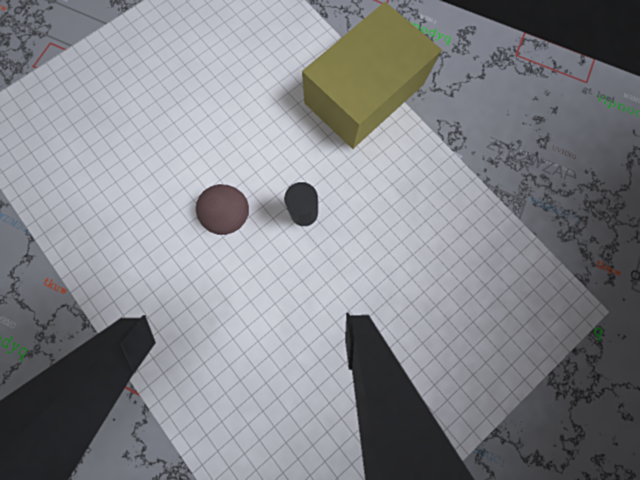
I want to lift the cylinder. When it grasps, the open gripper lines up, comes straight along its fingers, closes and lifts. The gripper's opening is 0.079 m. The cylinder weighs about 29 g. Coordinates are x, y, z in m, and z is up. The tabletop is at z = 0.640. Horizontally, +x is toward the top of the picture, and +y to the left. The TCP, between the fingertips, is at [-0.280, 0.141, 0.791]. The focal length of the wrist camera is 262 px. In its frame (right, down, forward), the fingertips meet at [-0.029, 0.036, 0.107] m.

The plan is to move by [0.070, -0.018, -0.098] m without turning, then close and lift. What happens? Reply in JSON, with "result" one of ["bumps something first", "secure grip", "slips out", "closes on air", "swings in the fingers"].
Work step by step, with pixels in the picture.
Open fingertips: [257, 218] and [353, 217]
Their height above the table: 0.053 m
Way in: clear.
Between the pads: nothing. They close 0.006 m short of it.
Answer: {"result": "closes on air"}

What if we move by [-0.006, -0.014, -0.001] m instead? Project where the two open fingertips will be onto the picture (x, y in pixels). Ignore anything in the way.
[185, 343] and [379, 340]

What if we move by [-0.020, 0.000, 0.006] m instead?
[135, 388] and [347, 385]

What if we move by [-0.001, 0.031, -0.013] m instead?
[101, 326] and [275, 324]

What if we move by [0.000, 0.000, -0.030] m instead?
[187, 318] and [339, 317]
